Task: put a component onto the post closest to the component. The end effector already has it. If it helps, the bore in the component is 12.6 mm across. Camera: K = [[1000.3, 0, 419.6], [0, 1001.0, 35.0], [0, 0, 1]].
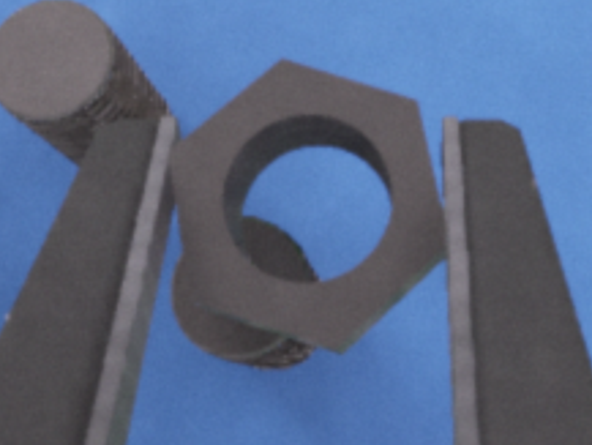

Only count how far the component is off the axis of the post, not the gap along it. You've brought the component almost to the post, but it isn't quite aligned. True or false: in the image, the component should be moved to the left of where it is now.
True
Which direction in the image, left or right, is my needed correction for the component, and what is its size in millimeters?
Left, 6.3 mm
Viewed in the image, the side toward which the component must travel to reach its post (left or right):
Left
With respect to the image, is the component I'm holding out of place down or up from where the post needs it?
up
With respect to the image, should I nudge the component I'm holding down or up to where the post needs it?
down
